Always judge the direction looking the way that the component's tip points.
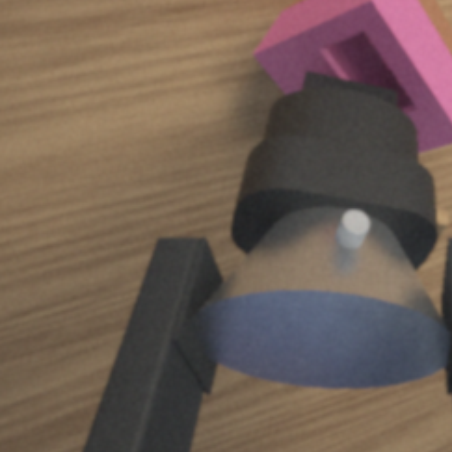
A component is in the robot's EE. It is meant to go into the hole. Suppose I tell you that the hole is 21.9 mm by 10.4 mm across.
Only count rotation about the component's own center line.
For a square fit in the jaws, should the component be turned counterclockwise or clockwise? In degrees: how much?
17° counterclockwise
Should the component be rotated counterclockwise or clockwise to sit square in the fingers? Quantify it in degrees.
17° counterclockwise
